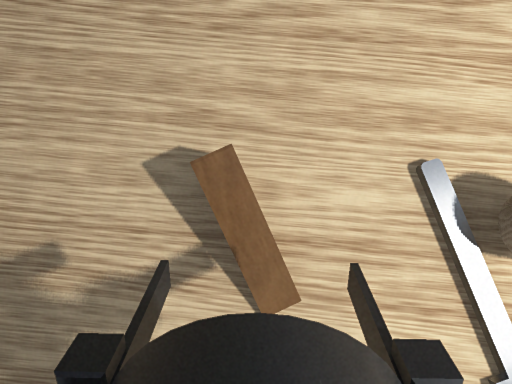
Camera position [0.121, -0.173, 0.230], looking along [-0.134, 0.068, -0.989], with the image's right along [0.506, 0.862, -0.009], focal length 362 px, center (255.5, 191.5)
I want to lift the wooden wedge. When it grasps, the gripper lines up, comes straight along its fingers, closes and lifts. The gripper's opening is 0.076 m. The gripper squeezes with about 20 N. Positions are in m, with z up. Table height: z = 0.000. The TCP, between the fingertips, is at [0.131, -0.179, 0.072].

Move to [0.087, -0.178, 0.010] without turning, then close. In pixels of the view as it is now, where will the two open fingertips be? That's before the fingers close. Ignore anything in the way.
[162, 202] and [286, 204]

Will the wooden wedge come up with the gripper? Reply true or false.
true

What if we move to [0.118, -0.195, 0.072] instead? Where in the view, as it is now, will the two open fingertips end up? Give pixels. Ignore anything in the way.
[123, 265] and [300, 268]

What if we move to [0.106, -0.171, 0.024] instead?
[183, 221] and [316, 223]
